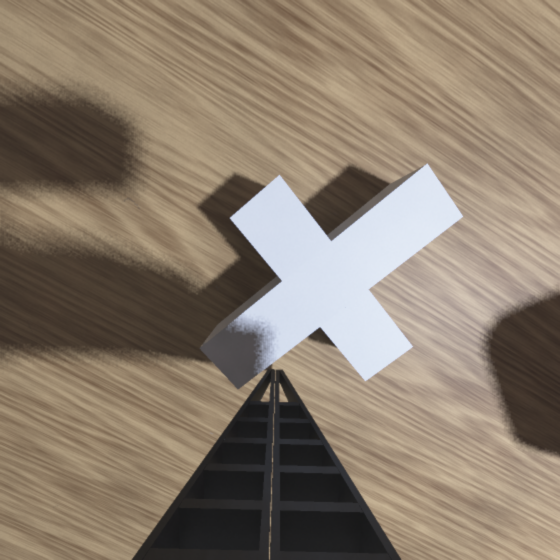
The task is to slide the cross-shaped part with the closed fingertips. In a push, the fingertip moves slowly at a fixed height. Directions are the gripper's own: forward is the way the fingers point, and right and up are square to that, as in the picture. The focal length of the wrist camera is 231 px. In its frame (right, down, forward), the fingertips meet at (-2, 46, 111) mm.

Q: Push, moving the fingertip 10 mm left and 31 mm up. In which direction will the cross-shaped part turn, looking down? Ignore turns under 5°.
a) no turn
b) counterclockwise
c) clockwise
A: c
